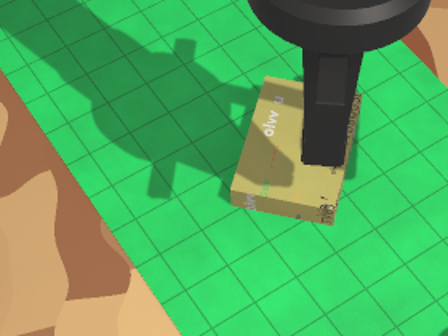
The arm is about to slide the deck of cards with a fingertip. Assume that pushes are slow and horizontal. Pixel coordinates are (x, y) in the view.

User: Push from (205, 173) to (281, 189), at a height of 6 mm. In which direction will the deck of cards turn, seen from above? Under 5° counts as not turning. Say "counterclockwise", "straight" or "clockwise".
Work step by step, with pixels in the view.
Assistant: In the view, it goes mostly right.
The center of mass is at (298, 148).
The push's line passes below the center of mass.
Pushing right, below the center of mass, turns it counterclockwise.
Answer: counterclockwise
